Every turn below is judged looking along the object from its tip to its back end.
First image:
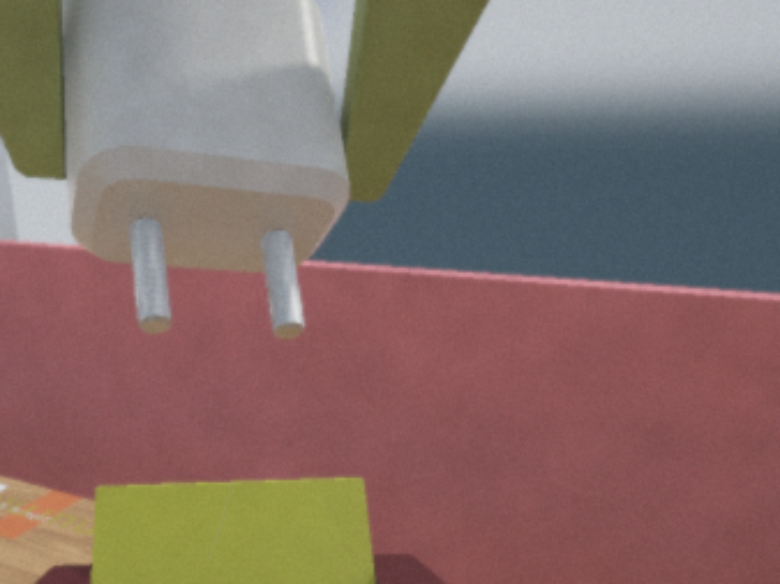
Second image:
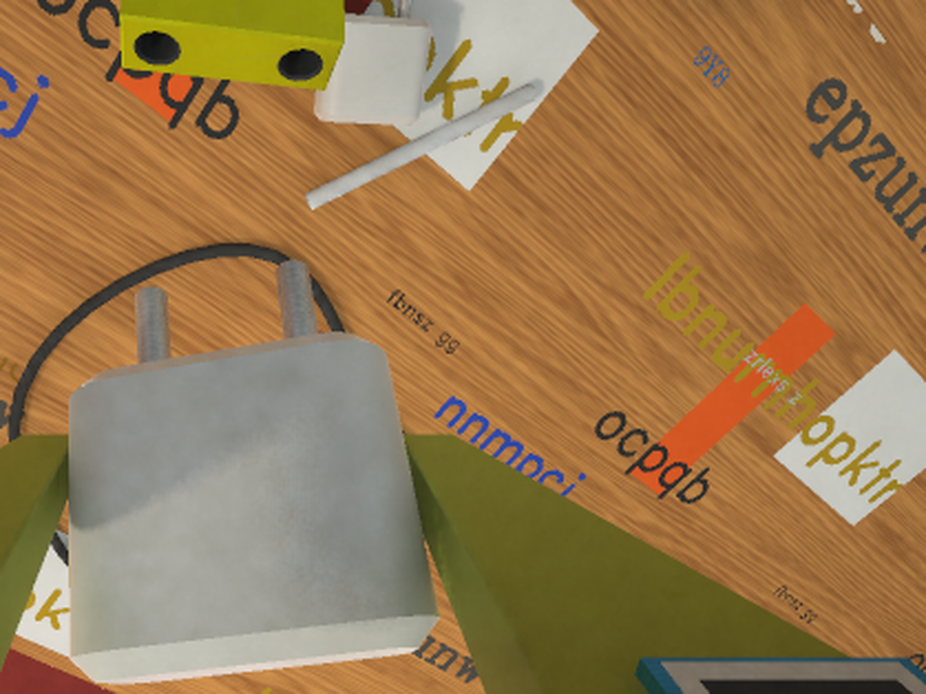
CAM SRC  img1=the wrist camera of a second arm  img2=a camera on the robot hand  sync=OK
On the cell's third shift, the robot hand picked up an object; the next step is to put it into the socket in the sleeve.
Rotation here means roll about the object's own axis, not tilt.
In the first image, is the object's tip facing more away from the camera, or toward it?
Toward

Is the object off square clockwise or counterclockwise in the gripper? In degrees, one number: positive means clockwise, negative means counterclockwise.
10

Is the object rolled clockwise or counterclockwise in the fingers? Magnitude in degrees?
10° clockwise
